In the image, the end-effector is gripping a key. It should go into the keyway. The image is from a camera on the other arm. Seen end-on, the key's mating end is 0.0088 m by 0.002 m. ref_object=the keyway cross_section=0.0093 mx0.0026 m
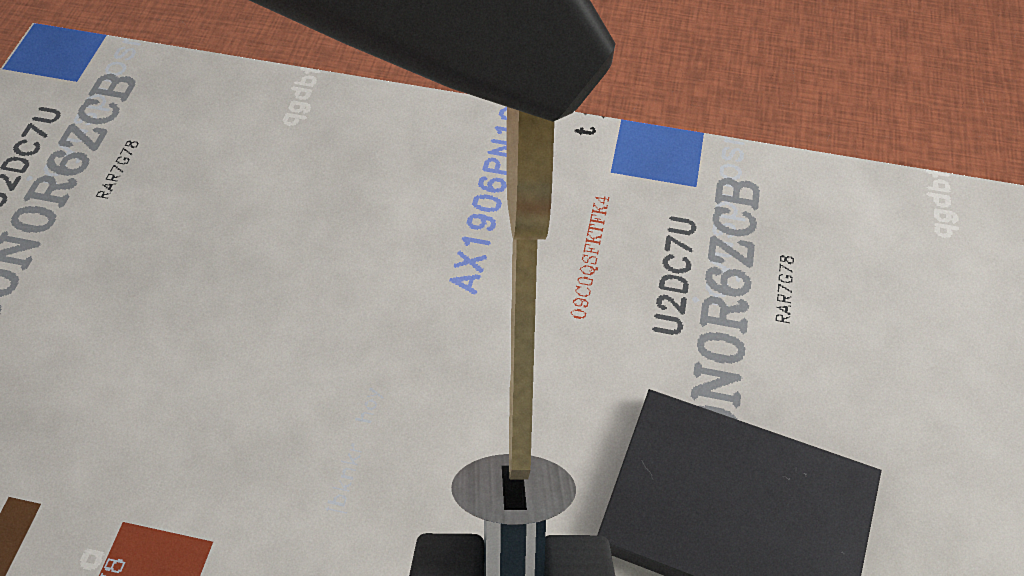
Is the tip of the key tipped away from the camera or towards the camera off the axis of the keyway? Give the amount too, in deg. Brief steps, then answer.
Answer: Tip at (518, 473)
30 mm back along its center line: (525, 213)
If it were straight, that would be at (524, 216)
The difference has a component of 3.5 px away from the camera
At about 2.97 px/mm, that's 3.5 / 2.97 = 1.2 mm
Its back end leans asin(1.2 / 30) = 2° that way, so its tip points towards the camera
Final answer: Towards, 2°
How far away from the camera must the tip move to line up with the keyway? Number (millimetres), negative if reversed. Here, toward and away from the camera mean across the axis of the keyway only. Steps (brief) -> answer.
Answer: Tip at (518, 473), keyway at (513, 487)
Gap along the axis ≈ 4.9 mm
Pushed straight in, it lands at (517, 510)
Its miss has a component of 22.9 px towards the camera
Scale that way ≈ 4.95 px/mm
Offset = 22.9 / 4.95 = 4.6 mm
Final answer: 4.6
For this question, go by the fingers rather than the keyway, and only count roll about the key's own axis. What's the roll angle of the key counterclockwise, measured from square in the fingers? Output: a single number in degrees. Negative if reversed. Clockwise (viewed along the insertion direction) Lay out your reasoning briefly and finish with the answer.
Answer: Across its tip, its midline runs from (509, 473) to (527, 473)
Square in the fingers, that would run from (509, 473) to (527, 473)
So it's rolled about 0°
Final answer: 0
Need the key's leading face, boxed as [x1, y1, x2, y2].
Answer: [508, 467, 528, 479]
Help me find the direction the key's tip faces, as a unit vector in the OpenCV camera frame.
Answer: [-0.02, 0.94, 0.33]
